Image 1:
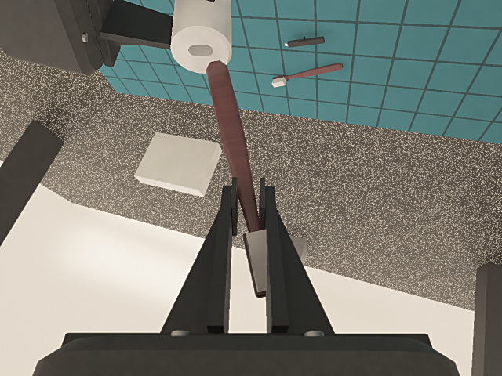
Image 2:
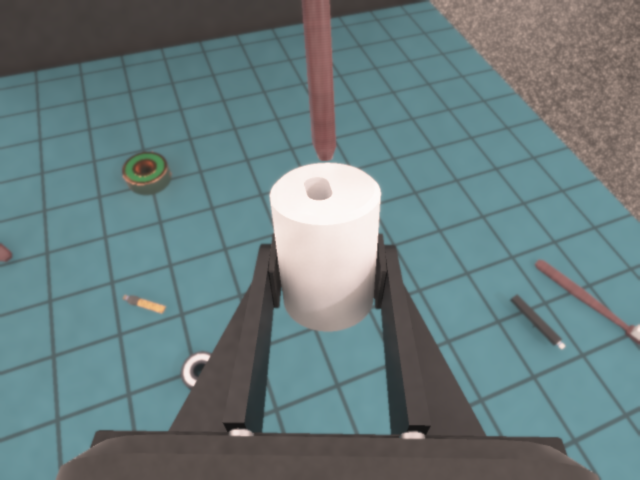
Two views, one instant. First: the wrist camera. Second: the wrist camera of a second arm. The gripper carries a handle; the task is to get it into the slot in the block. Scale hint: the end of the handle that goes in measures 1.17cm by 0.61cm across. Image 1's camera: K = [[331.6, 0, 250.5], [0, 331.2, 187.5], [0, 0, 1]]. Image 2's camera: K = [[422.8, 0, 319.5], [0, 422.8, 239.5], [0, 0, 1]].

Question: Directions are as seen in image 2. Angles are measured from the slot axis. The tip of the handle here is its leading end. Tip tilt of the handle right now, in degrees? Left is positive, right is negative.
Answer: -2°
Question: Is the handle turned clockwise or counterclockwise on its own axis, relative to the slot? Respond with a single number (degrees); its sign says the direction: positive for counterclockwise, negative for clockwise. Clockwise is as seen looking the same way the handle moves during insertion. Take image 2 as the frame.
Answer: 0
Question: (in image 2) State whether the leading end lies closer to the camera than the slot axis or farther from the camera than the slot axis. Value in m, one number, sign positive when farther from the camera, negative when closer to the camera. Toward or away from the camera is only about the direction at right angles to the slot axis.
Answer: 0.0079
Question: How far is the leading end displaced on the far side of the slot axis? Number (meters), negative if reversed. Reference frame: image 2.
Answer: 0.0079
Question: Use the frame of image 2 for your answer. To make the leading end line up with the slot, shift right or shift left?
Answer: Left
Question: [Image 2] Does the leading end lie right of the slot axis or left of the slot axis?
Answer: Right
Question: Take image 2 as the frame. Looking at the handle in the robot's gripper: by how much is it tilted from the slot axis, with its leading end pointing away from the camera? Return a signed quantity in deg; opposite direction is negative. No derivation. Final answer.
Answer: -11
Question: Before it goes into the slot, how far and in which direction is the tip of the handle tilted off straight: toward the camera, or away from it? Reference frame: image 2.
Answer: 11° toward the camera
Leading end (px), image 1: (215, 63)
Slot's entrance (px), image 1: (200, 50)
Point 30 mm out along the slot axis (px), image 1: (198, 96)
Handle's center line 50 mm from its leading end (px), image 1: (234, 143)
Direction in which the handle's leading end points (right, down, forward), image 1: [-0.22, -0.89, 0.39]
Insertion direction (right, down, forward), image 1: [-0.03, -0.91, 0.41]
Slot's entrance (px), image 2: (318, 188)
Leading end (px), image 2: (324, 157)
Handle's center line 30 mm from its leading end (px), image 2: (318, 45)
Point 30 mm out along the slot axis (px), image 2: (313, 83)
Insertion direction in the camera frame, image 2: [0.03, 0.78, 0.62]
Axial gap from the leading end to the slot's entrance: 0.0056 m
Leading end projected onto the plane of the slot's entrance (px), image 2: (325, 174)
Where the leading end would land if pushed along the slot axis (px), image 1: (215, 55)
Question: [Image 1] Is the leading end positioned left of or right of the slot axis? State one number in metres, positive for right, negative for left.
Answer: 0.0079
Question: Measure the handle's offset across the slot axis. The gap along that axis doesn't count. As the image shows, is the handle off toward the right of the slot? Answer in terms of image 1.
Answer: Yes
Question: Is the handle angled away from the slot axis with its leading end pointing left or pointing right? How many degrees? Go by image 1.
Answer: Left, 11°
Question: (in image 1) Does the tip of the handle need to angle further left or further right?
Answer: Further right
